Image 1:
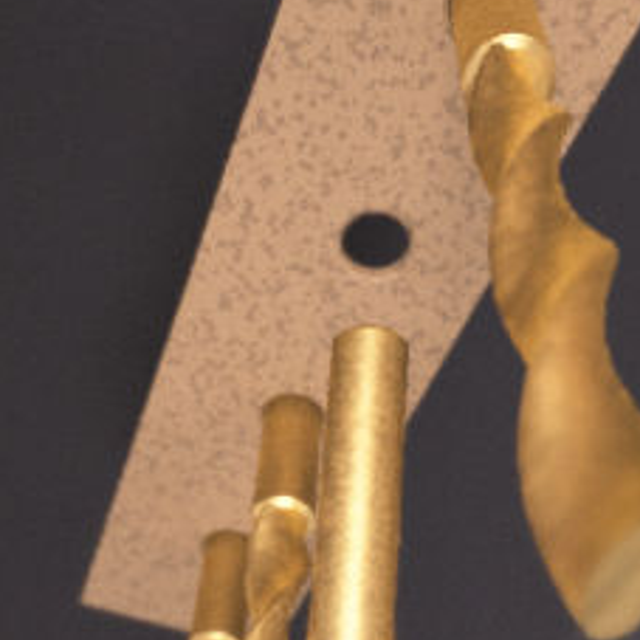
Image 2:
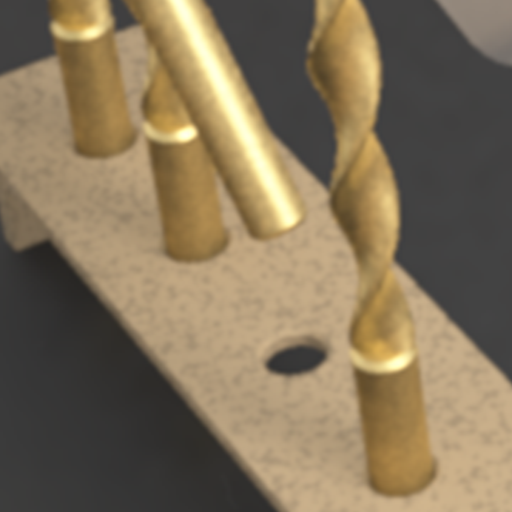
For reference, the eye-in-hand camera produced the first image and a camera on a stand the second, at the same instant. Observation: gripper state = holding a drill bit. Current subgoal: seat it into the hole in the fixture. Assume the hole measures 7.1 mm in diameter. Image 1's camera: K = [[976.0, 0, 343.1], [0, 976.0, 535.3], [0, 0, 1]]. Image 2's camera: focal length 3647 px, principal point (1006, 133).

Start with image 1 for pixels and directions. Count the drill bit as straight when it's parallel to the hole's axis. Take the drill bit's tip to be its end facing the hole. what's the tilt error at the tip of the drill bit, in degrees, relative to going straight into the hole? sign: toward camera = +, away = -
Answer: +28.0°
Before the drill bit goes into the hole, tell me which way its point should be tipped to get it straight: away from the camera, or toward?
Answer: Away
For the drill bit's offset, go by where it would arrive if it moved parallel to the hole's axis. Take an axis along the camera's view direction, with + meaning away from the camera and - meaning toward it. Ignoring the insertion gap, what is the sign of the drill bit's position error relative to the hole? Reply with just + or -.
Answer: -
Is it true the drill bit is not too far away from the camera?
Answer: Yes
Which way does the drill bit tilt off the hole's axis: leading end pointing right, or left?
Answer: right
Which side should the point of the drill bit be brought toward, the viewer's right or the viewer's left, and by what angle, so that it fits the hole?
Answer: The viewer's left, 3.1°
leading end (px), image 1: (370, 339)
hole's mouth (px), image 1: (375, 247)
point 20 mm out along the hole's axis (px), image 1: (374, 365)
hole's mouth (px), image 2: (294, 352)
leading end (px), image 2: (281, 228)
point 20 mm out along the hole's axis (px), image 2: (270, 207)
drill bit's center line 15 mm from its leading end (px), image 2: (218, 104)
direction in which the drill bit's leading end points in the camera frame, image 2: [0.38, 0.88, 0.30]
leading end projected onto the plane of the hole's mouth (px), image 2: (301, 352)
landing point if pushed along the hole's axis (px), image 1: (371, 241)
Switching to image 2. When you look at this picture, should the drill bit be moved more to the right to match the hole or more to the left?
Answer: left
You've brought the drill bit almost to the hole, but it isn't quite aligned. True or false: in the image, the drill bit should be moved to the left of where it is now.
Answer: True
